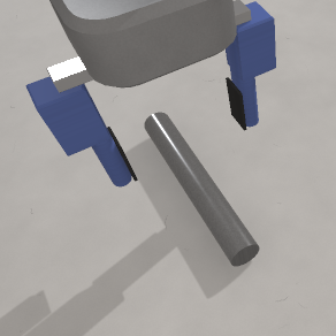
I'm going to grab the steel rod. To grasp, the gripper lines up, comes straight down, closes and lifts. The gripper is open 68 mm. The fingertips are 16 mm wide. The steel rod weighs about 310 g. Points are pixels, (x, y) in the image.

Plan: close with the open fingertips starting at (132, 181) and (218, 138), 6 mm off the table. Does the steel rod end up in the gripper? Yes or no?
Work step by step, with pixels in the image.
Way in: clear.
The fingers overlap it by 14 mm from their tips.
Width at the pads: 19 mm
Once gripped, the pads press on it head-on.
Weight: about 310 g
Center of mass: (196, 182), 29 mm horizontally from the middle of where it's gripped
The pads can hold that.
Answer: Yes
